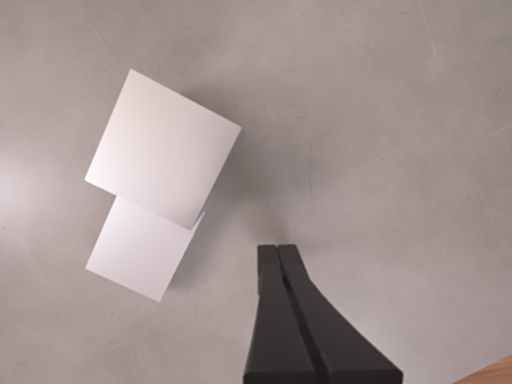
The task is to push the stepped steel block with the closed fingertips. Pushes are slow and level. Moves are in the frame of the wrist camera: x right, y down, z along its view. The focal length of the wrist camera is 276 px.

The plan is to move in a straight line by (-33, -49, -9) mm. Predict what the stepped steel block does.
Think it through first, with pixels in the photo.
The push goes from (276, 252) to (206, 149).
In the photo, it goes mostly up.
The center of mass is at (170, 177). Projected to the push's height, it's at (177, 174).
The push's line passes right of the center of mass.
Pushing up, right of the center of mass, turns it counterclockwise.
Answer: It slides, and turns counterclockwise by about 25° (seen from above).
